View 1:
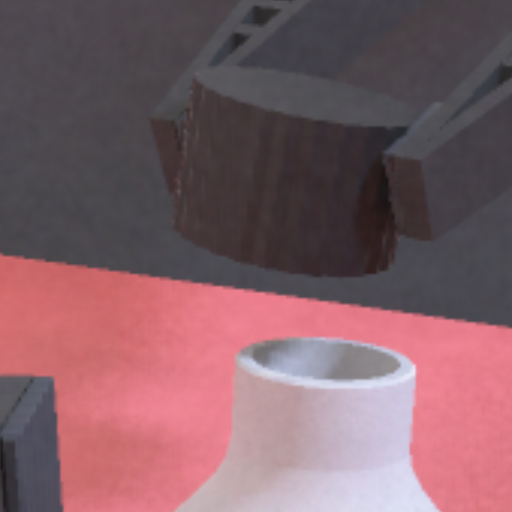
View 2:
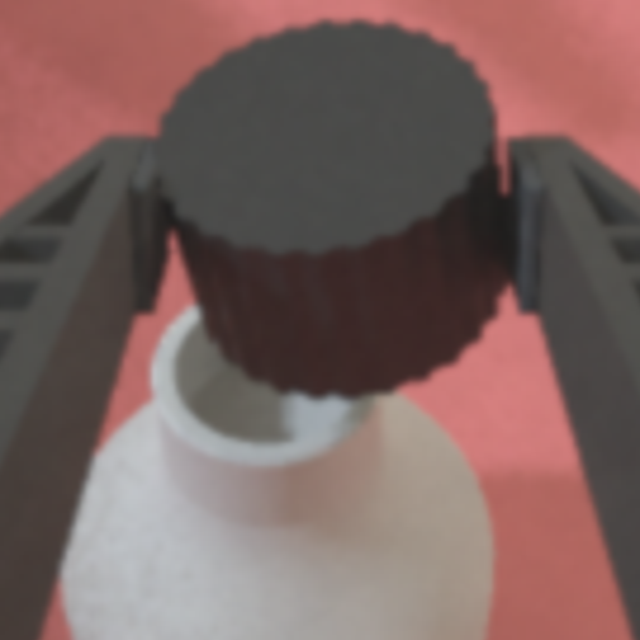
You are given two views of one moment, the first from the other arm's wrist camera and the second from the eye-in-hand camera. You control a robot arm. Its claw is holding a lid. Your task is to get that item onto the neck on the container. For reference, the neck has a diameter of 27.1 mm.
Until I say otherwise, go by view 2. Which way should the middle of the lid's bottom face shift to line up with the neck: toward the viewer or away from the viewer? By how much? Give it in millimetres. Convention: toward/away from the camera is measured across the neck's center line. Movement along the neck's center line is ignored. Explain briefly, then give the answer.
View 2: bottom at (352, 275), neck at (268, 365)
View 1: bottom at (282, 239), neck at (326, 359)
Let g be the gap along the axis, d the offset away from view 2's camera, and s the offset to the right in view 2
s ≈ 9.4 mm
In view 2 it looks 9.1 mm out along the axis: 0.62 g + 0.78 d - 0.04 s = 9.1
In view 1 it looks 17.4 mm out along the axis: 0.97 g - 0.22 d + 0.13 s = 17.4
Solving: g = 16.5 mm, d = -0.9 mm
Answer: away, 0.9 mm
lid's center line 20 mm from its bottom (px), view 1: (306, 108)
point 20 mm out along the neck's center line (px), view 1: (335, 227)
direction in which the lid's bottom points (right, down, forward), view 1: [-0.19, 0.91, 0.36]
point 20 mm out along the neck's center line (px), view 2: (262, 247)
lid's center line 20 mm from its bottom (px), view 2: (324, 139)
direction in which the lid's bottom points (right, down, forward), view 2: [0.14, 0.71, 0.69]
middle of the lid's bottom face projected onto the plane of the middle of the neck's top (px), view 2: (350, 370)
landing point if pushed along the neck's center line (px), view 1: (276, 346)
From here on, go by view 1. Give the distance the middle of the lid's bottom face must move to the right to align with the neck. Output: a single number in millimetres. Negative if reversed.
+7.5
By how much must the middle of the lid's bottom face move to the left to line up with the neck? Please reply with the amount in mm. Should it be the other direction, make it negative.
-7.5
